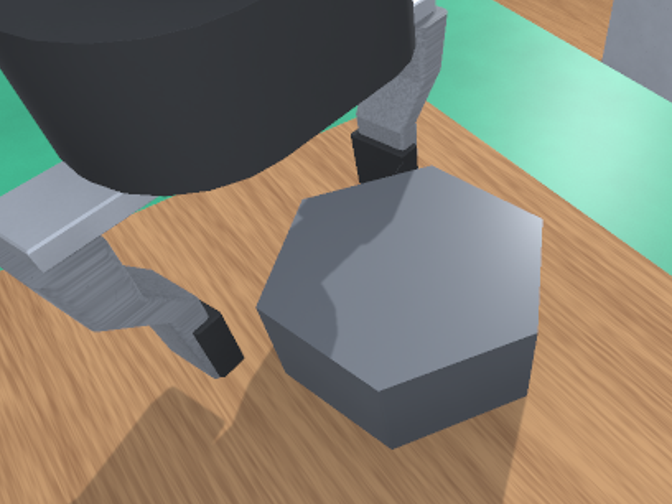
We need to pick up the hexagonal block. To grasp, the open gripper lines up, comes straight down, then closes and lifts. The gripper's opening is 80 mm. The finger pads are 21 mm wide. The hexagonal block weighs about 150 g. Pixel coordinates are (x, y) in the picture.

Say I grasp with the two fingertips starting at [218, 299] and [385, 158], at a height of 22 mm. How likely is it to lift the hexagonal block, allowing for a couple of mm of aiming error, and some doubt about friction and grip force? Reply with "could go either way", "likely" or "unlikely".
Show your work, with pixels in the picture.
Way in: clear.
The fingers overlap it by 11 mm from their tips.
They only catch its edge, so the first finger pushes it aside.
Answer: unlikely
